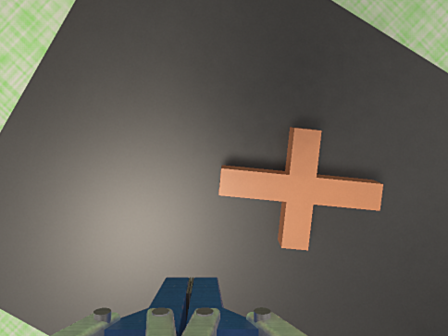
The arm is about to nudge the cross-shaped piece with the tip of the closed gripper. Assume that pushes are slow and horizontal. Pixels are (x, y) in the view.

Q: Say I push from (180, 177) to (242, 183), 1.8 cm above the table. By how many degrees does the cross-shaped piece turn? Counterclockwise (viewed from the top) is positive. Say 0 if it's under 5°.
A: 0

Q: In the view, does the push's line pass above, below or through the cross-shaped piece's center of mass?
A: Through it

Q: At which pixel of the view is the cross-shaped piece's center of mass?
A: (298, 187)
